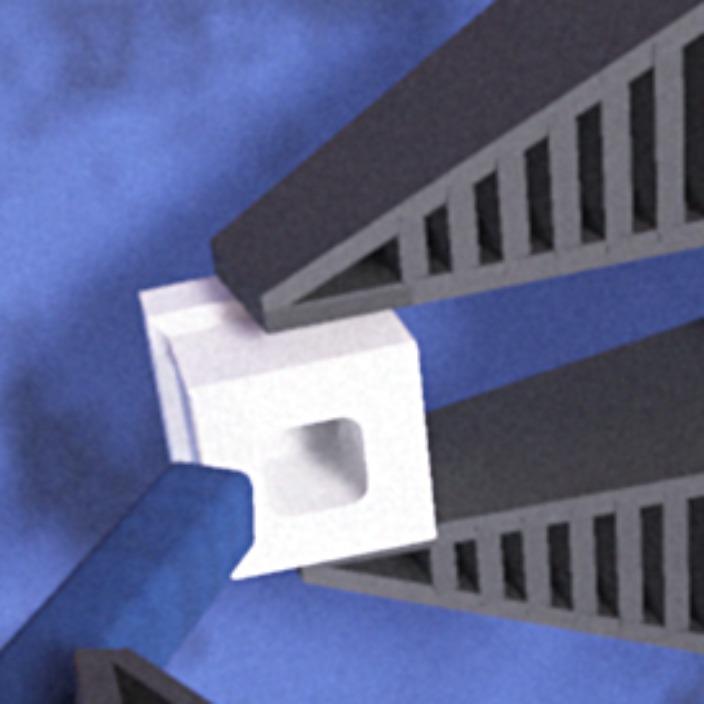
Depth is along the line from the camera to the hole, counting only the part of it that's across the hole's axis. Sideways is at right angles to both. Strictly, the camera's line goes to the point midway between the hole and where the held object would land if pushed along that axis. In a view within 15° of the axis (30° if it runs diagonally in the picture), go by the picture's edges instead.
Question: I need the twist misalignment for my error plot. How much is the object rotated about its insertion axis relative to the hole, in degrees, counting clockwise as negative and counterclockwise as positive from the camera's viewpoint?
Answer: -6°

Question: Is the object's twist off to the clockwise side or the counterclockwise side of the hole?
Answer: clockwise

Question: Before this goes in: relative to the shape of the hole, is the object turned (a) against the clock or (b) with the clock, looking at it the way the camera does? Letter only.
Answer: b

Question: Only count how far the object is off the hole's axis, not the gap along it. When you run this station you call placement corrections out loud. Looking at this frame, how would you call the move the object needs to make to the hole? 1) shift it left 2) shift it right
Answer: 2

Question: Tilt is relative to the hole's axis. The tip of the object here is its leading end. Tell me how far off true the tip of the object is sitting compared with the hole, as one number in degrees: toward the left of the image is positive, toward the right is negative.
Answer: -29°
